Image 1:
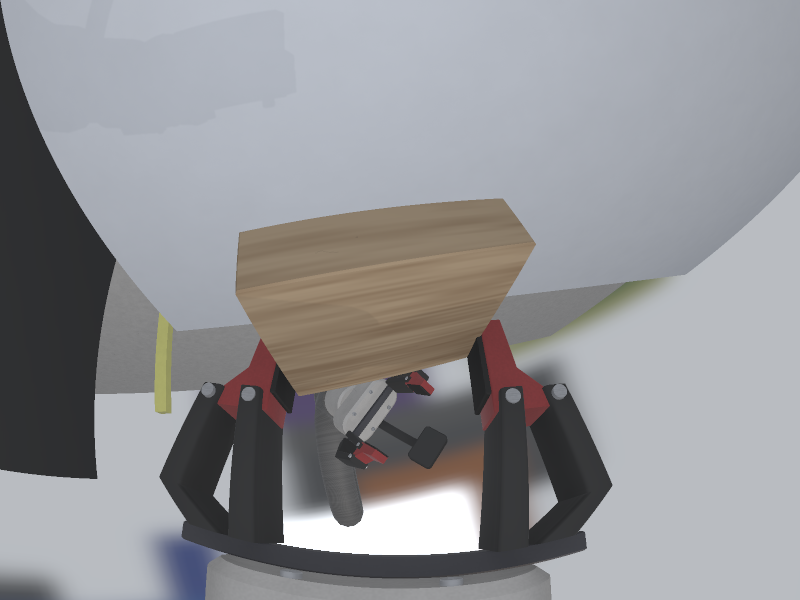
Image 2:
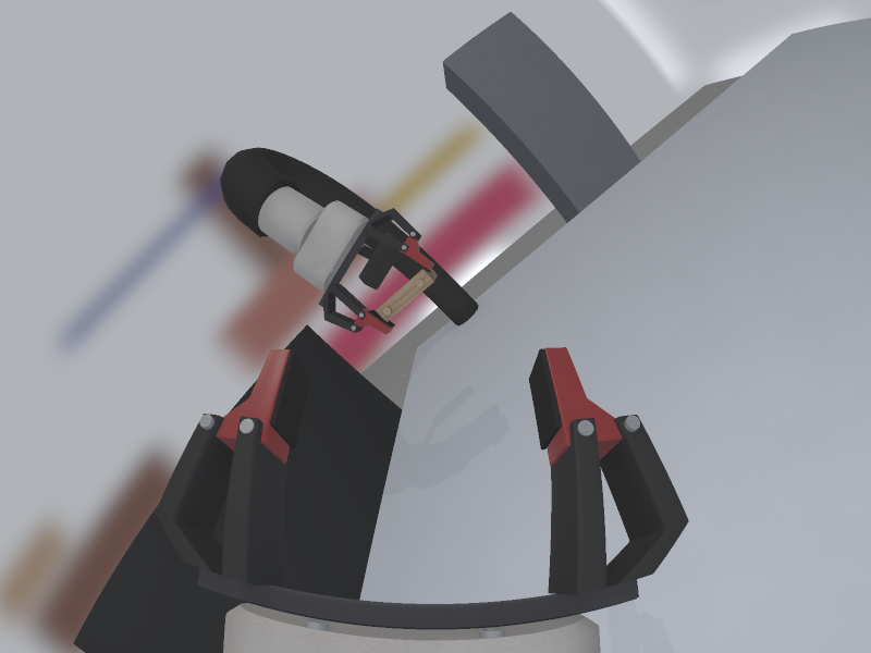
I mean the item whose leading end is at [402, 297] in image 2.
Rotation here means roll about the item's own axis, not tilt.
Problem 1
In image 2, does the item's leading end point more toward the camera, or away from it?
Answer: Toward

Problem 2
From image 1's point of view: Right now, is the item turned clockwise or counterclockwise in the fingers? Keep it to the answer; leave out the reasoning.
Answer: Counterclockwise

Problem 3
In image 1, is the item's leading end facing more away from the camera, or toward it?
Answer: Away

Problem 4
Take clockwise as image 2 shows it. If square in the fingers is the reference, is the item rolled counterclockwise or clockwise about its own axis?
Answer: Clockwise

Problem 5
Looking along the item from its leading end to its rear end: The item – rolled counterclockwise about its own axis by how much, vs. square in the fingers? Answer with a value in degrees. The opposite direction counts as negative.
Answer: -16

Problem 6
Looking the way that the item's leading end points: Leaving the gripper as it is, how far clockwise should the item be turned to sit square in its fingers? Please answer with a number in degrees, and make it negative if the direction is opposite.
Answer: 16
